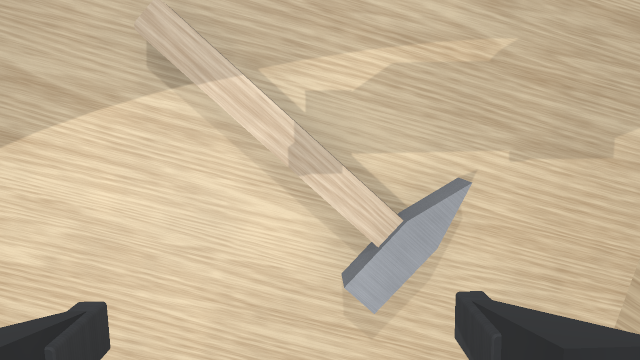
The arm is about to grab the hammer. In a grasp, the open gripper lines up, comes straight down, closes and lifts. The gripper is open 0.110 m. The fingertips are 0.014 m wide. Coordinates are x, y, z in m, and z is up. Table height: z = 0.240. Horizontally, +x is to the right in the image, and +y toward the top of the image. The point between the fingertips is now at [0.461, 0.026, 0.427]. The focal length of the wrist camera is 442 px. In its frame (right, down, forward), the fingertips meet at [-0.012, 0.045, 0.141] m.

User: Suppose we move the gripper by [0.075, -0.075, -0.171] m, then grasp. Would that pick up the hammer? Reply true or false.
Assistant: false

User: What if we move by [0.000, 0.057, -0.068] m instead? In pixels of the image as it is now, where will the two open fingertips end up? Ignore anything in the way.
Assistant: [169, 137] and [411, 132]

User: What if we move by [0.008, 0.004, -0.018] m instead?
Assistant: [154, 291] and [461, 282]

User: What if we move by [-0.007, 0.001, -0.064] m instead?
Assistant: [155, 260] and [394, 254]

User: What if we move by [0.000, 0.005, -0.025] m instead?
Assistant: [139, 281] and [433, 273]
